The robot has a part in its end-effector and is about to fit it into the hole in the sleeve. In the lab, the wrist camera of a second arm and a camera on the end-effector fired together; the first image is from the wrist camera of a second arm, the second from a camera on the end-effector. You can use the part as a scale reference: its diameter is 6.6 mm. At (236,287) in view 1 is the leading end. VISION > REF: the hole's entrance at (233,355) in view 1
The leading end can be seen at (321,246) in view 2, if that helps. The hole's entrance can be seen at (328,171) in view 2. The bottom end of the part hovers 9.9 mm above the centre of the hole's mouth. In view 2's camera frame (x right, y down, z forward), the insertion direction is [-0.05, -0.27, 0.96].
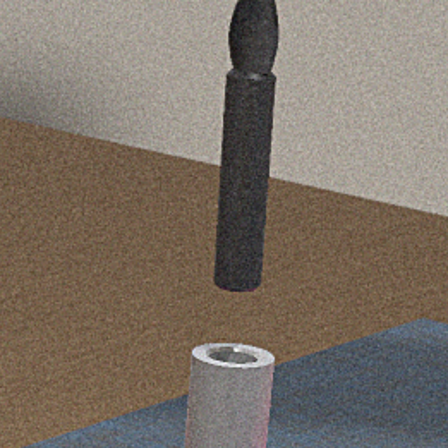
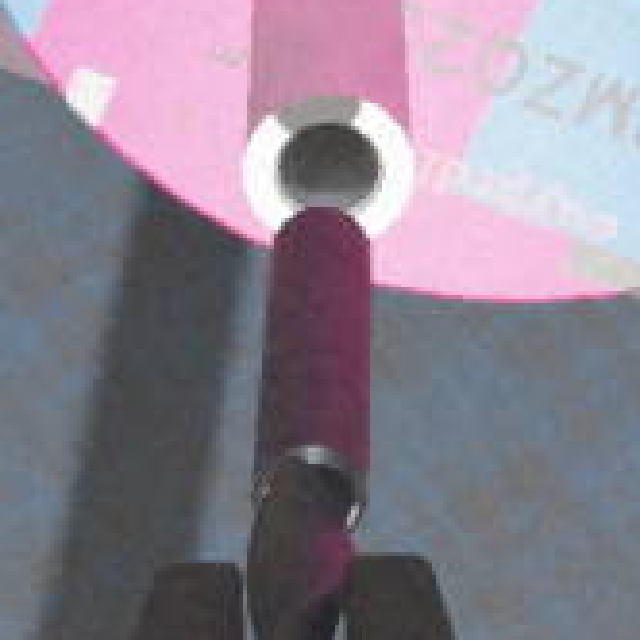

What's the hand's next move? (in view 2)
It's lined up and straight, so push it straight in.
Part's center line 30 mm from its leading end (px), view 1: (251,64)
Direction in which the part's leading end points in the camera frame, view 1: [-0.06, 0.92, 0.38]
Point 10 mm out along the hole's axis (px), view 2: (329,242)
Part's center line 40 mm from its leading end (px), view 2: (304,620)
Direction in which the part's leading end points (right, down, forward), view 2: [-0.03, -0.28, 0.96]
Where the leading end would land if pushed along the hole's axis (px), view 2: (321,175)
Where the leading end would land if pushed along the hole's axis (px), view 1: (230,355)
